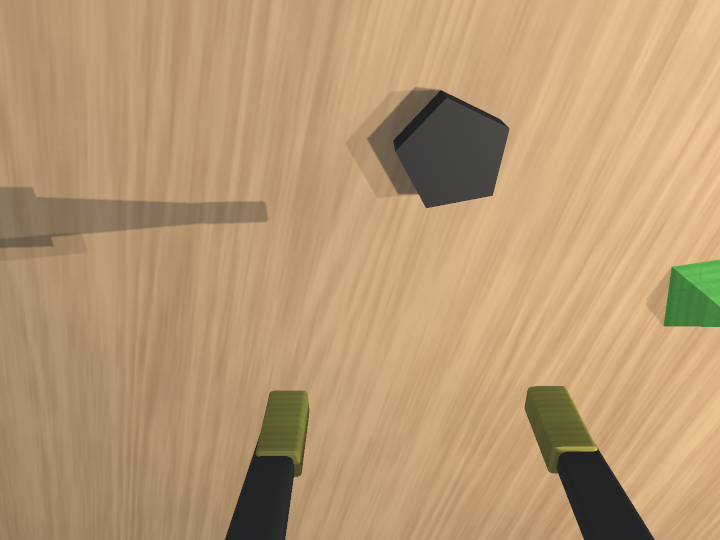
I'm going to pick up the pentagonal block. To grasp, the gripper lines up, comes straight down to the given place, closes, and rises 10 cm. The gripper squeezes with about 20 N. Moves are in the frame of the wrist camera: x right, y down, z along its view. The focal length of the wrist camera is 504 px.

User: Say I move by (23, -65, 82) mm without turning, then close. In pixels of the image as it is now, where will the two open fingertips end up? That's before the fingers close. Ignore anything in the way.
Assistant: (390, 176) and (515, 173)

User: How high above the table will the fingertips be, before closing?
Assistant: 7 mm

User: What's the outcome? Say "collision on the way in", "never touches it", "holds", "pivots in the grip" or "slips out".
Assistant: holds
